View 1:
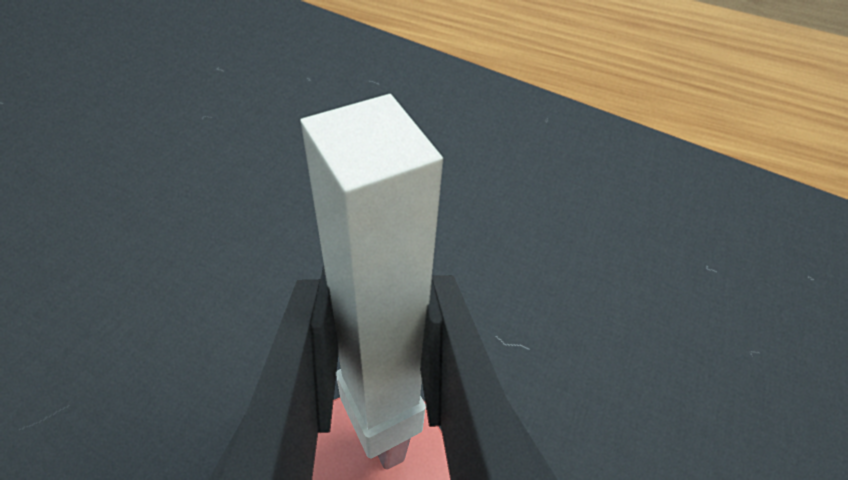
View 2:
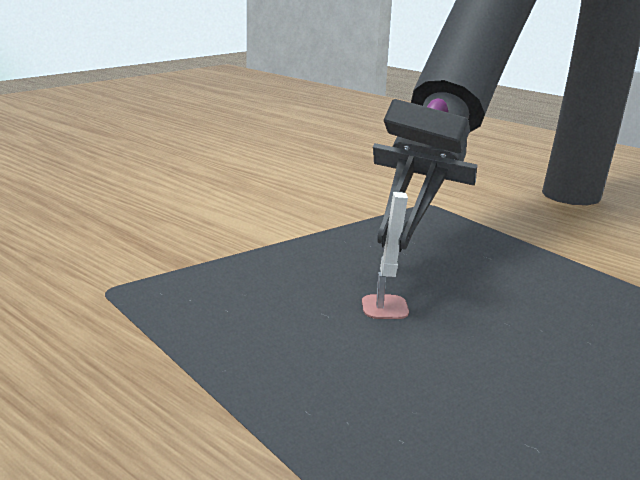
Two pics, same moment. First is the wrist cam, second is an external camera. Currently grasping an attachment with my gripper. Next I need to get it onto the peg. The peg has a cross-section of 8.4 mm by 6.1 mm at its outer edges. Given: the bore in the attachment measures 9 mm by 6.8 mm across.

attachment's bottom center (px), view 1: (381, 413)
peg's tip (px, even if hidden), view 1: (398, 398)
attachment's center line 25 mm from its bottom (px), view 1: (378, 355)
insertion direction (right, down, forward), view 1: [-0.12, 0.64, 0.76]
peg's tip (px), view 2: (382, 274)
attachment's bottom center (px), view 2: (387, 272)
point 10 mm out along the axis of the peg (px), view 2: (383, 263)
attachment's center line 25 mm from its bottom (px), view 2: (392, 246)
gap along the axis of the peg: 1 mm
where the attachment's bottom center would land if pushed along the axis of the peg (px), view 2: (387, 273)
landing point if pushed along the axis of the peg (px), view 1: (380, 415)
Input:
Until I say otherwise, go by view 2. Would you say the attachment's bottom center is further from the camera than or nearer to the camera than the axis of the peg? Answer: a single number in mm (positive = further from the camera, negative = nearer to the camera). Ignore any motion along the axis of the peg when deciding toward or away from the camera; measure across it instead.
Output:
2
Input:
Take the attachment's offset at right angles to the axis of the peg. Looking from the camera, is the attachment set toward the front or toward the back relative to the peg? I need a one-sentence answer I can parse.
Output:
It is set toward the back.
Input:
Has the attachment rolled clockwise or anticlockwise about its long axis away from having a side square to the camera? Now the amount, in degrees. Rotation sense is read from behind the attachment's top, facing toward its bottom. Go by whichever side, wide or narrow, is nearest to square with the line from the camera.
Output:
Unclear from this view: probably between 4 degrees anticlockwise and 32 degrees anticlockwise. A closer look or another angle would help.
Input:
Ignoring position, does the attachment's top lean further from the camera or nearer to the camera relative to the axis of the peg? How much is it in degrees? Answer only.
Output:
1 degree nearer
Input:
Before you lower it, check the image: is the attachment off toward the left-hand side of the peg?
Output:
No
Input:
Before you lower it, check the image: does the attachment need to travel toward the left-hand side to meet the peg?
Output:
Yes
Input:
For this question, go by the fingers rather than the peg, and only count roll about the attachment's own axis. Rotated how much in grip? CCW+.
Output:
+24°
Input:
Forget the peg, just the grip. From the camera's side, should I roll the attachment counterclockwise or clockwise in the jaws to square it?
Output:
clockwise
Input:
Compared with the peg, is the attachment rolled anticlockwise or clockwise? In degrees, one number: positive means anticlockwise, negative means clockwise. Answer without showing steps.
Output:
0
